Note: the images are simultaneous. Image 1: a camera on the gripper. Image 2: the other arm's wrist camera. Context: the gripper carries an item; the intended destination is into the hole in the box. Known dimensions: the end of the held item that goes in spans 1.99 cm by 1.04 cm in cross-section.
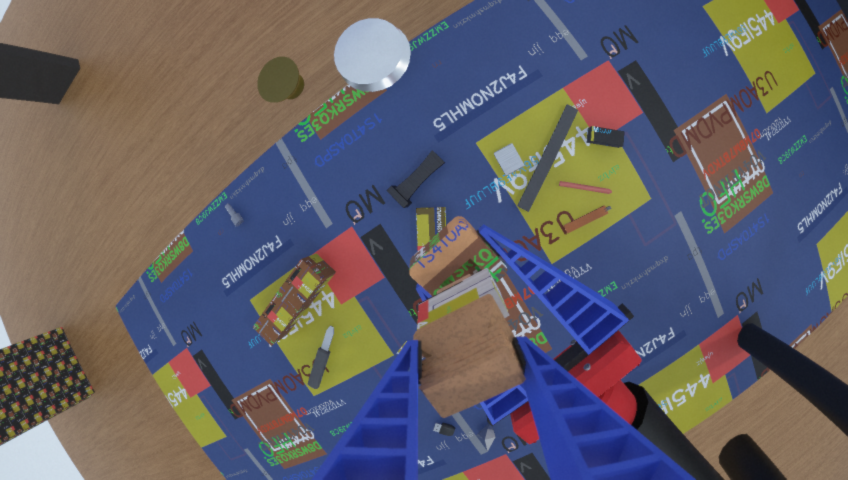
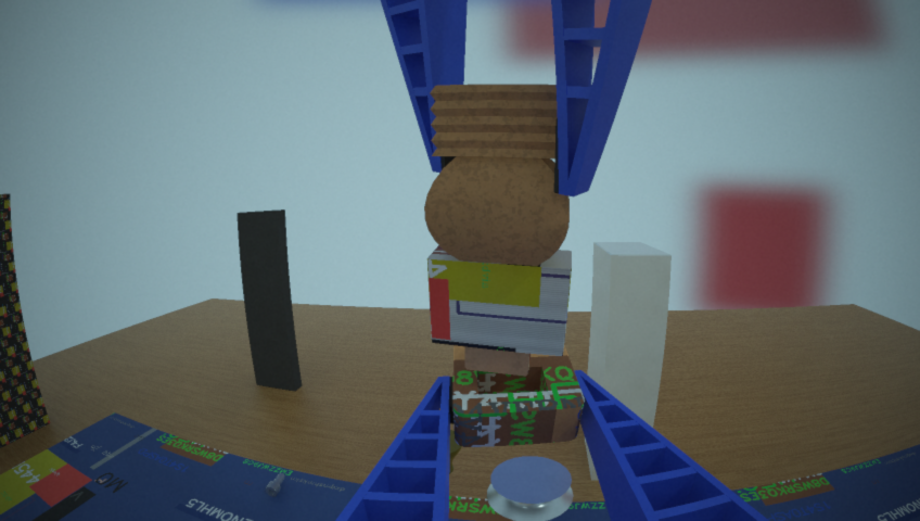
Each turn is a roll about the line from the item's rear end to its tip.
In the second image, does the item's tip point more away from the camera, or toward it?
Away
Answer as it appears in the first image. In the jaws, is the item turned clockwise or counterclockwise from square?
Counterclockwise
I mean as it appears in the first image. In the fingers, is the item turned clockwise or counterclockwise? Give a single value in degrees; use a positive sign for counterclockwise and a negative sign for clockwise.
29
